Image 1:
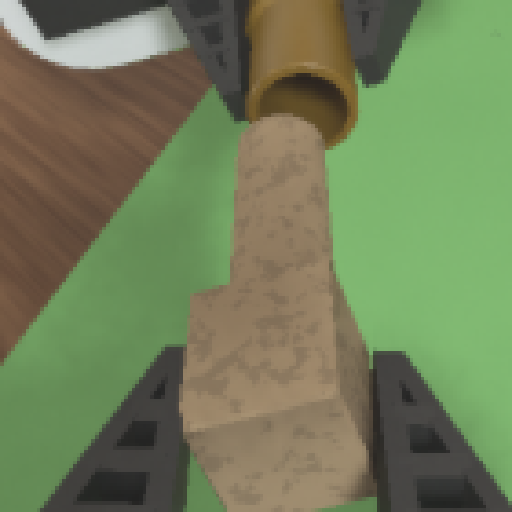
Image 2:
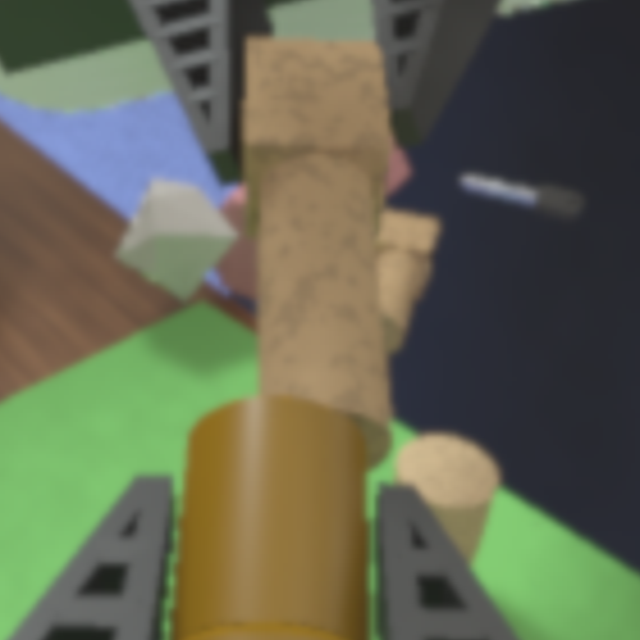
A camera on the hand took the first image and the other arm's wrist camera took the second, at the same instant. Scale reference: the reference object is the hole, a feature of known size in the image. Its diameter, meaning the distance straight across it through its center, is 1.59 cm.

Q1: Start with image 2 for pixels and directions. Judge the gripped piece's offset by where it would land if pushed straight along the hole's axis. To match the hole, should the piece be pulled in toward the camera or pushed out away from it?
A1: Pulled in

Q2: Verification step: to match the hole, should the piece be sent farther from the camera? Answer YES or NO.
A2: NO

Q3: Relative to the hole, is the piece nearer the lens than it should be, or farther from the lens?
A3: Farther

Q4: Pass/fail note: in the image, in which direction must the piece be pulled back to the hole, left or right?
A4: Left

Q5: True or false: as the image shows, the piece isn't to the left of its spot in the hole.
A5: True

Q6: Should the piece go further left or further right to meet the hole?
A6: left

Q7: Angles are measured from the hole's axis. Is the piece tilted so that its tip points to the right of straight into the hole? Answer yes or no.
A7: yes

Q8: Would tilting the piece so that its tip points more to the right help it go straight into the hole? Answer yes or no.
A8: no

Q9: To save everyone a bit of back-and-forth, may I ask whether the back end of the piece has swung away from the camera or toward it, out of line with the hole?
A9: Toward

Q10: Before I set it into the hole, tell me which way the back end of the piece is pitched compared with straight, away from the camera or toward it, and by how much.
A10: Toward the camera by 2°

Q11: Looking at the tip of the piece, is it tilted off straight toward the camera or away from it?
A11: Away
